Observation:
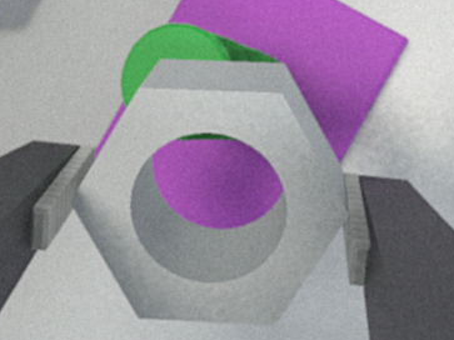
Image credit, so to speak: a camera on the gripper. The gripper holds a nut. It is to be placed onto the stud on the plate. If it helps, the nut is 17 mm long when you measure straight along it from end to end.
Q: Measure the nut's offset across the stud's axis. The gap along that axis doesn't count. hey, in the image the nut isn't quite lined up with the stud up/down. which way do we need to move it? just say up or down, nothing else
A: up

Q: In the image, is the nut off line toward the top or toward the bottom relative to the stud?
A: Toward the bottom

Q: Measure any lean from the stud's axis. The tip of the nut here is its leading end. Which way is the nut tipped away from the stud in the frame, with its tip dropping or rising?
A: rising

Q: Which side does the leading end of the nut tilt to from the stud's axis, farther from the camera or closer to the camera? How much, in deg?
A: 12 degrees farther

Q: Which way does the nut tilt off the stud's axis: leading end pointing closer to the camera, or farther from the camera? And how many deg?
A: 12 degrees farther

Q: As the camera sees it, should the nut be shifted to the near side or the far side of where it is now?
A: the far side

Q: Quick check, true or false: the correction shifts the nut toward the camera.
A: False

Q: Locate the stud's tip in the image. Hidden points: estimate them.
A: [173, 80]

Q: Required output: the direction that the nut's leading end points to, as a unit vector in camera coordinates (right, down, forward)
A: [0.06, -0.14, 0.99]

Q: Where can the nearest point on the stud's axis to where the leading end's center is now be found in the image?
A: [157, 77]

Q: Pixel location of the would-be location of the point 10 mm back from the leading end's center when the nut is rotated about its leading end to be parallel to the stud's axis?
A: [200, 166]

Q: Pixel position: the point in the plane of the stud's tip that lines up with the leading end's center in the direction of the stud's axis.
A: [233, 162]
